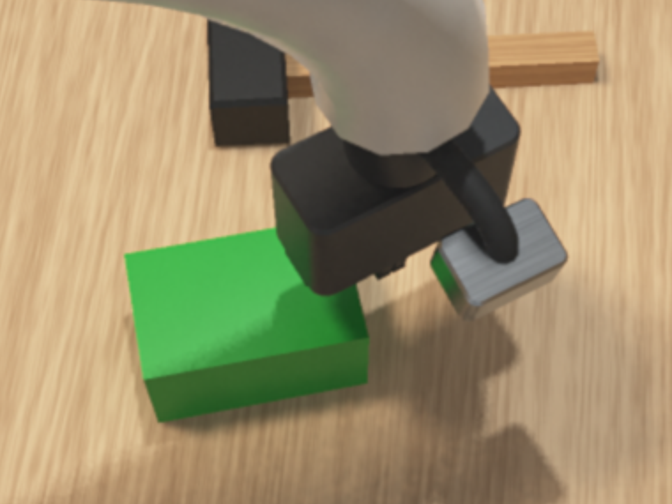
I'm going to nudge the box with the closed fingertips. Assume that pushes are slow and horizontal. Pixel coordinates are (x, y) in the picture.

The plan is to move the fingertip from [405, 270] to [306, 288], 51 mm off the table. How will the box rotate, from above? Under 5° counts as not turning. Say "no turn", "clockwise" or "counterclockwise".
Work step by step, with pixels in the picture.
In the picture, it goes mostly left.
The center of mass is at [248, 320]. Projected to the push's height, it's at [245, 301].
The push's line passes through the center of mass.
Pushing left, through the center of mass, slides it with almost no turn.
Answer: no turn
